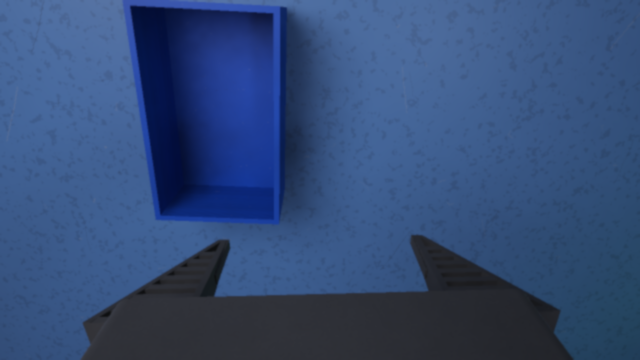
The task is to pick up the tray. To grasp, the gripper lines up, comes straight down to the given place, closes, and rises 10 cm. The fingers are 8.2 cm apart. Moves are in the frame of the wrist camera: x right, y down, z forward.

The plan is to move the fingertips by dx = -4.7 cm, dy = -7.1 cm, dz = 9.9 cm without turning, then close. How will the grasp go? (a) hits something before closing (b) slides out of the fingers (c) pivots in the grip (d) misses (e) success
e

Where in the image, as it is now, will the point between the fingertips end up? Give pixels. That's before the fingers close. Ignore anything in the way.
(254, 119)

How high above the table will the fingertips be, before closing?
4.7 cm

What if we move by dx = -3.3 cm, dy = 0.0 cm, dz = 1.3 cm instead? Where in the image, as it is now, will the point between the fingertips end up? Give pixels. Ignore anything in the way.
(252, 237)

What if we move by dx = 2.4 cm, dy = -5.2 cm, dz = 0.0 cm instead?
(372, 126)

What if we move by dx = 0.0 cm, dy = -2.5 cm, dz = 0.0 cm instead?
(320, 187)

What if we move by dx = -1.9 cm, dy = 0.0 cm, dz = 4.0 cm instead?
(285, 229)

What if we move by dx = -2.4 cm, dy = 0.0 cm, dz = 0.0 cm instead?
(268, 241)

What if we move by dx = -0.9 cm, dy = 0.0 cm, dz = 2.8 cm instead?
(302, 232)

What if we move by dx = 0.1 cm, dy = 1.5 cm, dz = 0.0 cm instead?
(321, 274)

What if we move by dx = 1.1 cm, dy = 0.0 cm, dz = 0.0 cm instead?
(345, 241)
